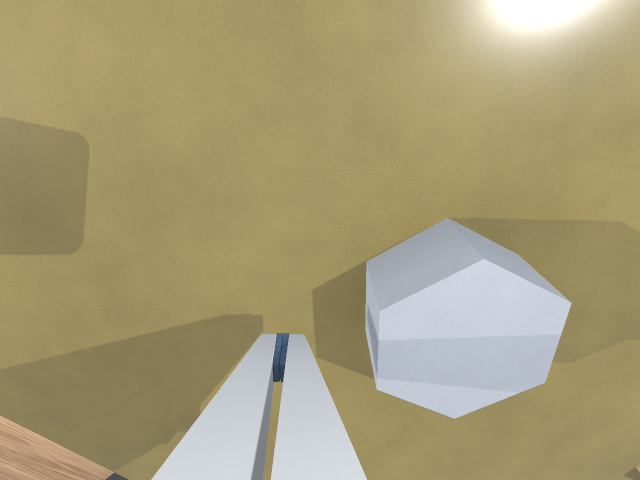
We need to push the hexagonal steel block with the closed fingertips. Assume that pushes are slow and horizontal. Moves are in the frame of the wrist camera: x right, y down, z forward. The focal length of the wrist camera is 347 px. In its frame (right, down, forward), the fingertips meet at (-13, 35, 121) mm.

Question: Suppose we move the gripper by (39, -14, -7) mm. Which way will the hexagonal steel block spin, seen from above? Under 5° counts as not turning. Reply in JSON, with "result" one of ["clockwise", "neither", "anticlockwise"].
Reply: {"result": "clockwise"}
